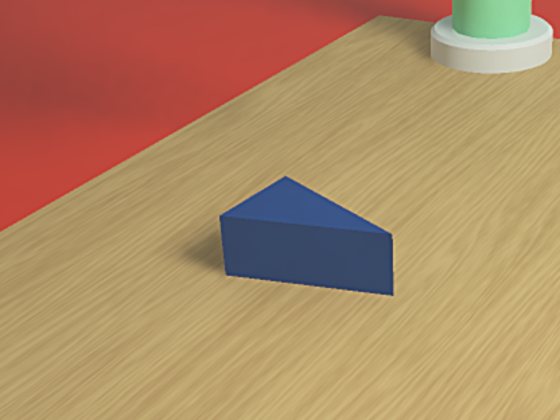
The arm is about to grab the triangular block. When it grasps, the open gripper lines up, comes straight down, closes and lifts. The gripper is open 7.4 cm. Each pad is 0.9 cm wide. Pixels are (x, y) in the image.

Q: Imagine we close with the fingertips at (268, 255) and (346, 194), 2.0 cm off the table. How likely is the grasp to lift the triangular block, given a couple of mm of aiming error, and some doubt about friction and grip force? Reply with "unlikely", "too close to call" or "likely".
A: likely
